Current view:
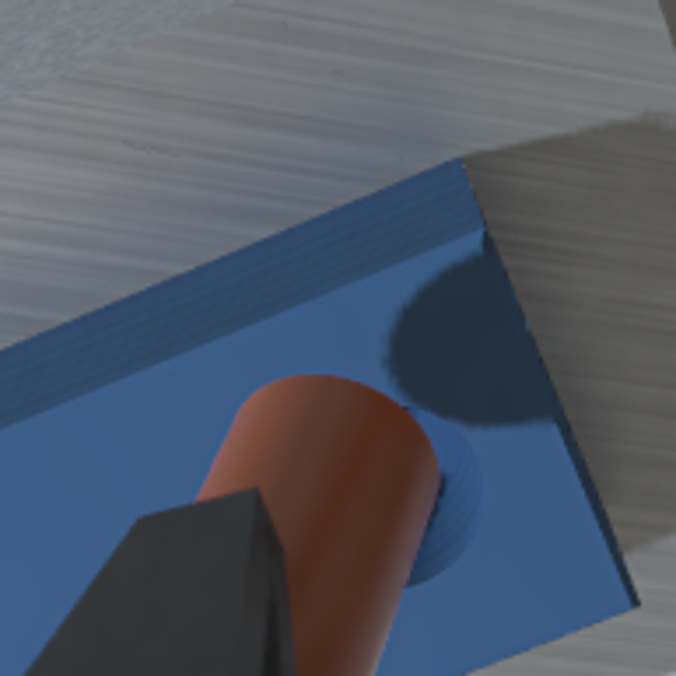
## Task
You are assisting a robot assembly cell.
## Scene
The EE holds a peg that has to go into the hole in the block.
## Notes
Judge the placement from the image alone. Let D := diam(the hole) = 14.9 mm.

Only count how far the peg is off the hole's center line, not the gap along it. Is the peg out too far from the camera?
No
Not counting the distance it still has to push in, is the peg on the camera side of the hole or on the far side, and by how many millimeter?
On the camera side, 10.4 mm.
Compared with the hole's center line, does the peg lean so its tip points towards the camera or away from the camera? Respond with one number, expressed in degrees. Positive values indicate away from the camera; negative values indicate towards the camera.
-6
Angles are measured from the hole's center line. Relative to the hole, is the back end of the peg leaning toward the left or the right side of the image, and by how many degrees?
Toward the left side, 21 degrees
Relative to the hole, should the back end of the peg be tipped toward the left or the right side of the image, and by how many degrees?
Toward the right side, 21 degrees
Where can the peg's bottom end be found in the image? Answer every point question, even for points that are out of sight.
[340, 446]
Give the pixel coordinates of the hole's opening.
[378, 501]
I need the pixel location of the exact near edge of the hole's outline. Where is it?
[360, 406]
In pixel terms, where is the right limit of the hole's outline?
[486, 480]
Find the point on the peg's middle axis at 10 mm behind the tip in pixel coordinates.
[296, 551]
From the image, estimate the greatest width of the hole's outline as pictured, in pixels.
220
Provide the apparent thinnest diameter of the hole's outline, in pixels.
186
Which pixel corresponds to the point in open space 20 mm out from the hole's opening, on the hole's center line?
[413, 673]
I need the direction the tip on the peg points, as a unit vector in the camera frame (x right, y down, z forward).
[0.25, -0.63, 0.74]
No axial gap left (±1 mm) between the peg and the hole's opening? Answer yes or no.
no
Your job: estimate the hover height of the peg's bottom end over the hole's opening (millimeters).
9.9
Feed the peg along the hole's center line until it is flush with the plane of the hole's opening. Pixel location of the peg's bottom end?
[326, 371]
